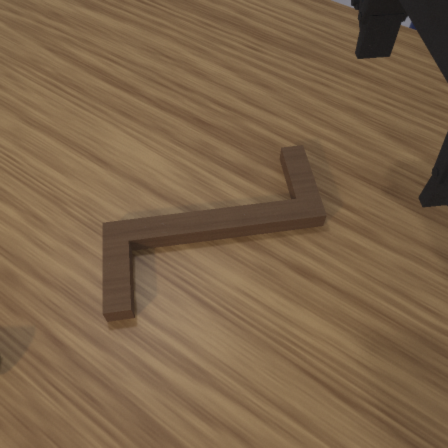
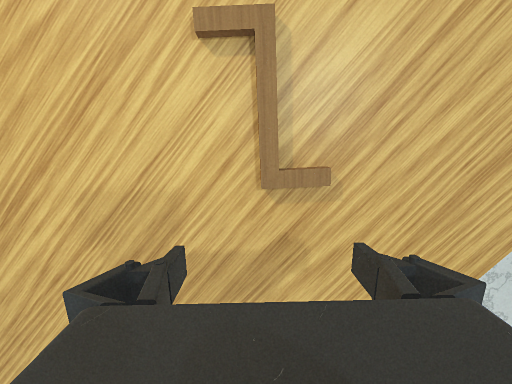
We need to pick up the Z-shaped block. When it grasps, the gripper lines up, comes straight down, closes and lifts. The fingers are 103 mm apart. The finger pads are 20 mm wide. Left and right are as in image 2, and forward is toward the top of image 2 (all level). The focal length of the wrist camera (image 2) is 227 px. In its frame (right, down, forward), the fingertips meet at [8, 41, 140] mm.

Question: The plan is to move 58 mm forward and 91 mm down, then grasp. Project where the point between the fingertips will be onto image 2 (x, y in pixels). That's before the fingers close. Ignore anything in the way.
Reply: [263, 153]

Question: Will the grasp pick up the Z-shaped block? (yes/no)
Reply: yes

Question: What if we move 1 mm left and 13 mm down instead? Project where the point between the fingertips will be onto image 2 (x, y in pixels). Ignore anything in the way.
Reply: [266, 248]

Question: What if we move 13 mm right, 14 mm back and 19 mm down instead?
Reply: [284, 262]
